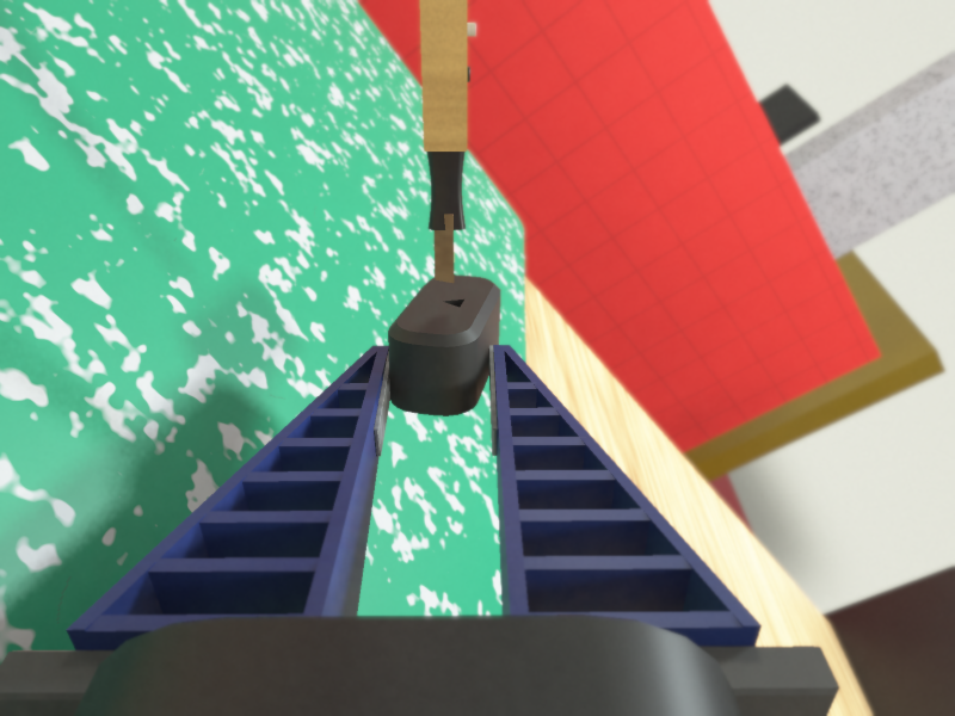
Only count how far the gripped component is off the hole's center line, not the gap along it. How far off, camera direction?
4.6 mm too close to the camera.
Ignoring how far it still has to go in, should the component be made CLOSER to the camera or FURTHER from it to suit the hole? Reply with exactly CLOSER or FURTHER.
FURTHER
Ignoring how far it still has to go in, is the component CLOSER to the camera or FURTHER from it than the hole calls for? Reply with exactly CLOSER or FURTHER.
CLOSER
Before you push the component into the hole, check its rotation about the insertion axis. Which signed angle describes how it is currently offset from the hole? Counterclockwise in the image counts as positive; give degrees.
+13°
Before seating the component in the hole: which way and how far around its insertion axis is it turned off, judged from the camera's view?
counterclockwise 13°
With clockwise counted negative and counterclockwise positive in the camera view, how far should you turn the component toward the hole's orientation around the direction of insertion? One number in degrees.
-13°
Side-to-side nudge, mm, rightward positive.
1.6 mm
